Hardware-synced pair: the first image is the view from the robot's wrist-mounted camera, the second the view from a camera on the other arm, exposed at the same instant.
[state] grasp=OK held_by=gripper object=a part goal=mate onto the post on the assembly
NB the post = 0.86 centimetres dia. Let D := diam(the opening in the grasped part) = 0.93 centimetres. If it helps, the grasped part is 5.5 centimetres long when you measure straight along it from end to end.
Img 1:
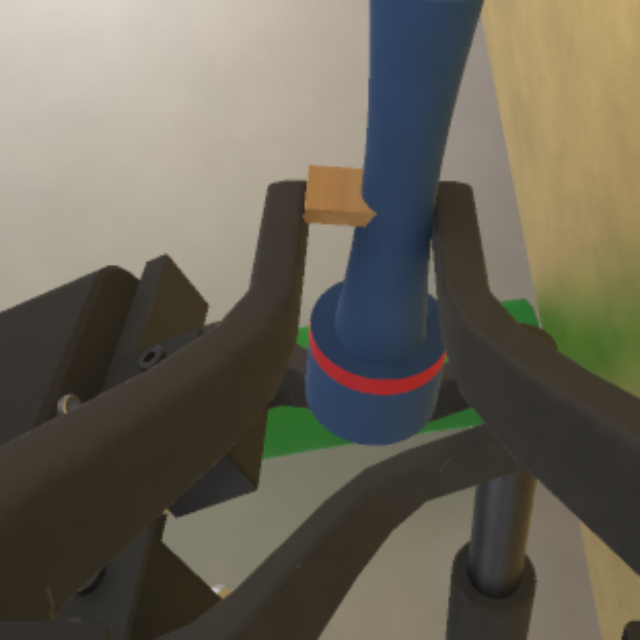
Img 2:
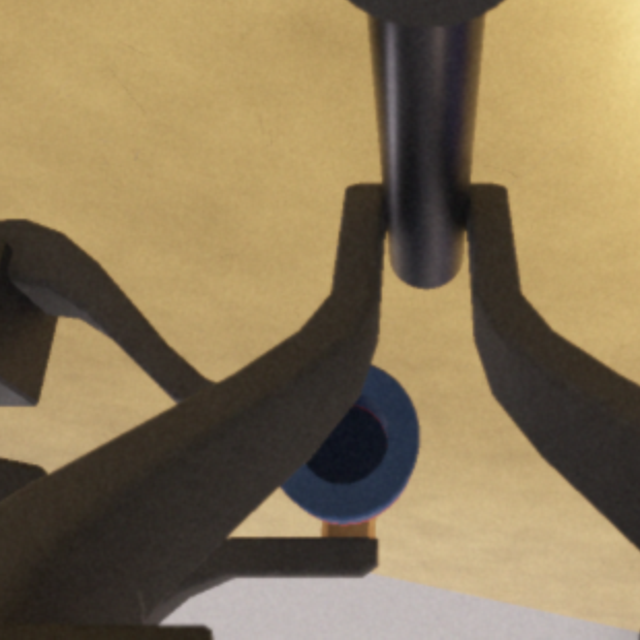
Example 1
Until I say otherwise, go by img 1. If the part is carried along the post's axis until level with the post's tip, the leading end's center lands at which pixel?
(371, 397)

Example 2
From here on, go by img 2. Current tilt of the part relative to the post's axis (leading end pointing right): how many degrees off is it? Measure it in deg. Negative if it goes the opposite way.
2

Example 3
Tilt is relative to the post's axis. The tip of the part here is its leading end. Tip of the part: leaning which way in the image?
Right

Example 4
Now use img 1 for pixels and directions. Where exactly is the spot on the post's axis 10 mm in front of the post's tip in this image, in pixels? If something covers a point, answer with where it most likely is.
(532, 287)

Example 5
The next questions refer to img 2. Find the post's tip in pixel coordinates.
(426, 254)

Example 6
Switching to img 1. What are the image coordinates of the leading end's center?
(371, 390)

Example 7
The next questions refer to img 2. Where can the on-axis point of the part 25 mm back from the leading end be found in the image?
(350, 462)

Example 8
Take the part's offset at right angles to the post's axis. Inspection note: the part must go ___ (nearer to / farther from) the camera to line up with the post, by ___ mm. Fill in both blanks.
Farther from, 18.5 mm

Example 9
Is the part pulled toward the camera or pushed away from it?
pulled

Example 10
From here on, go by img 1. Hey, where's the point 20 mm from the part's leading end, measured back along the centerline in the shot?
(388, 268)

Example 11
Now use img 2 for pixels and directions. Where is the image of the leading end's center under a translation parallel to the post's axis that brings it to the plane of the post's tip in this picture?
(343, 433)

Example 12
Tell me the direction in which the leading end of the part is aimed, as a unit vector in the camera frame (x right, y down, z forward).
[0.05, -0.45, -0.89]

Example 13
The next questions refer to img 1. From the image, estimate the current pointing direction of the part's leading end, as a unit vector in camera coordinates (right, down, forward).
[-0.10, 0.83, 0.56]

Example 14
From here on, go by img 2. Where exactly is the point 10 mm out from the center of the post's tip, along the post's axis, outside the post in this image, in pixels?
(426, 286)

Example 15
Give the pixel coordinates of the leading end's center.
(344, 436)

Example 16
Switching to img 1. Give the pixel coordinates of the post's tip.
(524, 346)

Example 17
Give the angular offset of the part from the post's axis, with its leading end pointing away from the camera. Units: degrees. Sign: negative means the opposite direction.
2

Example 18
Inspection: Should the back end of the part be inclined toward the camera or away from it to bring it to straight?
The back end should be inclined 2° away from the camera.
